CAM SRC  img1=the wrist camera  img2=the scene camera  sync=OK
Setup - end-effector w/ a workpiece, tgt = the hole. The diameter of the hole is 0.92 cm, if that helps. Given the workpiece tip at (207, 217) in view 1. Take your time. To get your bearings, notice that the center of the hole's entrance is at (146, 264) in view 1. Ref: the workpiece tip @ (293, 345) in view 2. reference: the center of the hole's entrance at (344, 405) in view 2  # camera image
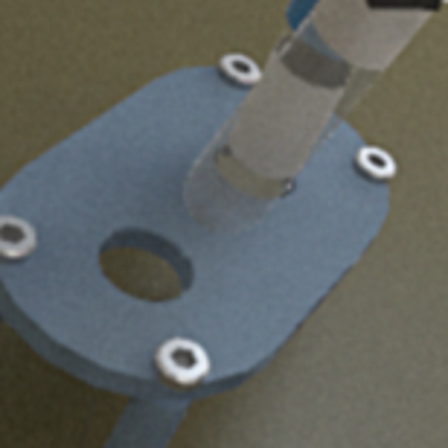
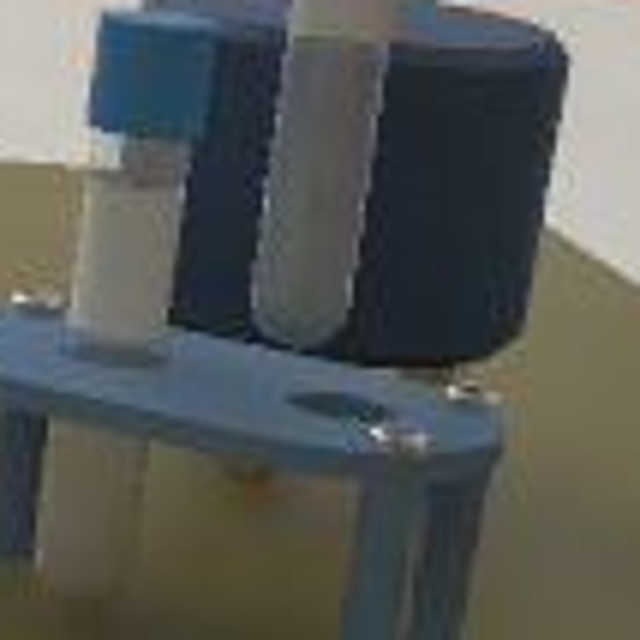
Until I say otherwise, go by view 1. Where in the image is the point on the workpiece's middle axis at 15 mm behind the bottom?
(288, 115)
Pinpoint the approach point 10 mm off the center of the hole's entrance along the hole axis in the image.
(184, 189)
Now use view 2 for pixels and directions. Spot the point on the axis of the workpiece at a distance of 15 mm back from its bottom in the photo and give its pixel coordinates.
(319, 170)
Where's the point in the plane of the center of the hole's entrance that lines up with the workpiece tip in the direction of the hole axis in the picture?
(286, 388)
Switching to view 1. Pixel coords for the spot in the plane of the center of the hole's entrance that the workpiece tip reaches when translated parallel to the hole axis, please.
(192, 244)
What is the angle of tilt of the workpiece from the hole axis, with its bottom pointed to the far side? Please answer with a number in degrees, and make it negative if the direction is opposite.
-1
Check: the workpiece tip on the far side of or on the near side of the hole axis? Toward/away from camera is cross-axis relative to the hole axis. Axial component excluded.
Far side
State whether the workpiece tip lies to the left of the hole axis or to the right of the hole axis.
Right
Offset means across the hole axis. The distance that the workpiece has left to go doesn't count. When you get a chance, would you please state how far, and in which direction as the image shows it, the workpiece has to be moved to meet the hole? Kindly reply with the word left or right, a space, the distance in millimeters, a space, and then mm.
left 3.1 mm
